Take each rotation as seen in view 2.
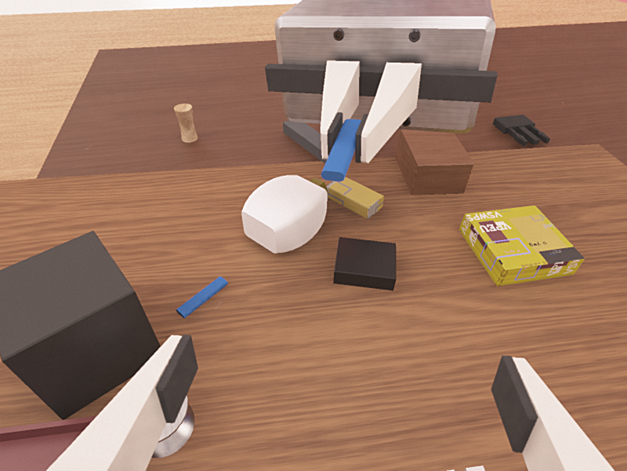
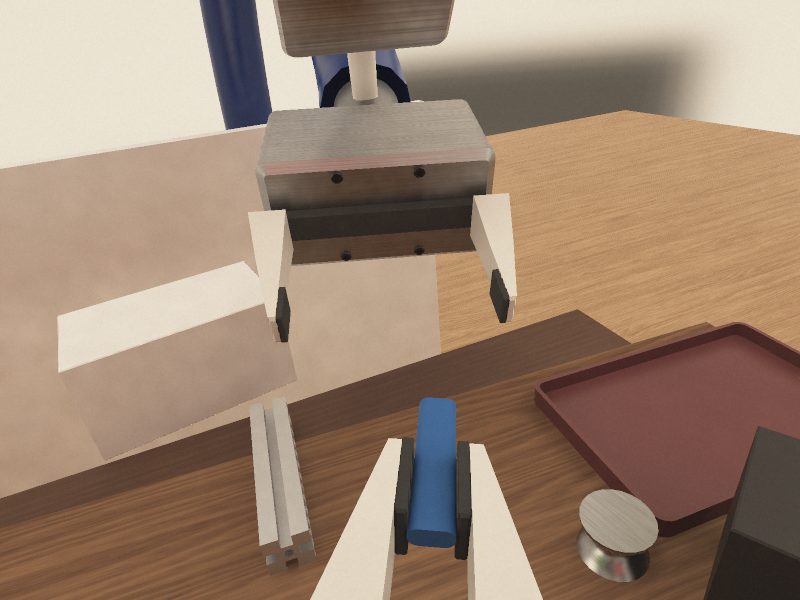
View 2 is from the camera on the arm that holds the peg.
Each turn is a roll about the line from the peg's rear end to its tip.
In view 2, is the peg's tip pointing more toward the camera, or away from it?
Away
